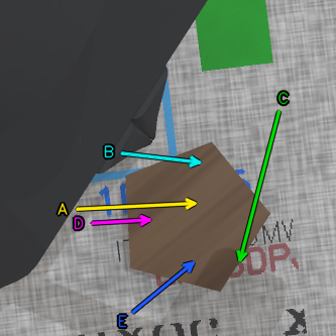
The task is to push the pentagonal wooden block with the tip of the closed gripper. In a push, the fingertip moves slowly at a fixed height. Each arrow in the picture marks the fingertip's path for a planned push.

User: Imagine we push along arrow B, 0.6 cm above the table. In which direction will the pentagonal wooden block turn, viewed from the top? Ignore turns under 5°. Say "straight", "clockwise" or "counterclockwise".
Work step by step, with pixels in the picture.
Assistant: The push goes from (122, 153) to (199, 162).
In the picture, it goes mostly right.
The center of mass is at (192, 217).
The push's line passes above the center of mass.
Pushing right, above the center of mass, turns it clockwise.
Answer: clockwise
